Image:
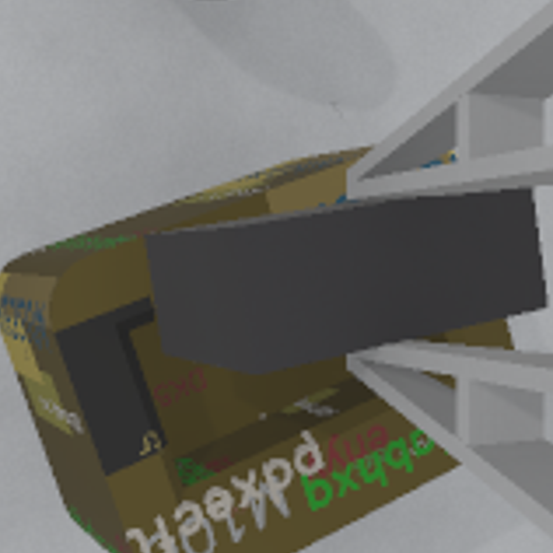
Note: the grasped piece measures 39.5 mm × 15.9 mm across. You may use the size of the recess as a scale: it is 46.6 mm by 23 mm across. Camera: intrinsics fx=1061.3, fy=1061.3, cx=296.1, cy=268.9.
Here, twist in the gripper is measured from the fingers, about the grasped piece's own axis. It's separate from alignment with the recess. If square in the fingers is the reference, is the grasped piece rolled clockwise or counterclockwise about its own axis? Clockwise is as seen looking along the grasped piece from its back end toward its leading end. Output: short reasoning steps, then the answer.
Across its leading end, its midline runs from (278, 213) to (295, 325)
Square in the fingers, that would run from (287, 212) to (287, 326)
So it's rolled about 10° counterclockwise
=> Counterclockwise
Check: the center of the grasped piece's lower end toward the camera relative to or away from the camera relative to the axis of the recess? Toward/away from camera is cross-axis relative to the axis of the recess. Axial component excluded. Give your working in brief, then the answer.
Leading end at (287, 269), recess at (309, 348)
Gap along the axis ≈ 0.4 mm
Pushed straight in, it lands at (286, 269)
Its miss has a component of 32.0 px toward the camera
Scale that way ≈ 6.36 px/mm
Offset = 32.0 / 6.36 = 5.0 mm
=> Toward
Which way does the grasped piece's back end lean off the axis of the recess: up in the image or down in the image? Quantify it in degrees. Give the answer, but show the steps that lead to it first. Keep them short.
Leading end at (287, 269)
30 mm back along its center line: (400, 270)
If it were straight, that would be at (401, 274)
The difference has a component of 3.4 px up in the image
At about 8.76 px/mm, that's 3.4 / 8.76 = 0.4 mm
Its back end leans asin(0.4 / 30) = 1° that way, so its leading end points down in the image
=> Up, 1°
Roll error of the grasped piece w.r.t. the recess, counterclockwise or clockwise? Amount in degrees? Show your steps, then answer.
Across its leading end, its midline runs from (278, 213) to (295, 325)
Matched to the recess, that would run from (269, 215) to (304, 322)
So it's rolled about 10° clockwise
=> Clockwise, 10°
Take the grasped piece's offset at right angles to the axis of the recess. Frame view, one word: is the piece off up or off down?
up
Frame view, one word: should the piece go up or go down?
down
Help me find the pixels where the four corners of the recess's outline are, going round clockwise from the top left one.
(133, 332), (418, 218), (460, 361), (188, 492)
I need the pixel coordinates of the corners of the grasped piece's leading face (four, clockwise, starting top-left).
(143, 234), (399, 194), (414, 300), (162, 353)
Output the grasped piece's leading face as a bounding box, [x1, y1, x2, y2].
[143, 194, 414, 353]
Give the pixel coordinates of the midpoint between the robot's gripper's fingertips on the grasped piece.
(363, 269)
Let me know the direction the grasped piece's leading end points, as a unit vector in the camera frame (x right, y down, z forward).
[-0.44, 0.00, 0.90]
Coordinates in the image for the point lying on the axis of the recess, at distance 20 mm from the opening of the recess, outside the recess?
(382, 361)
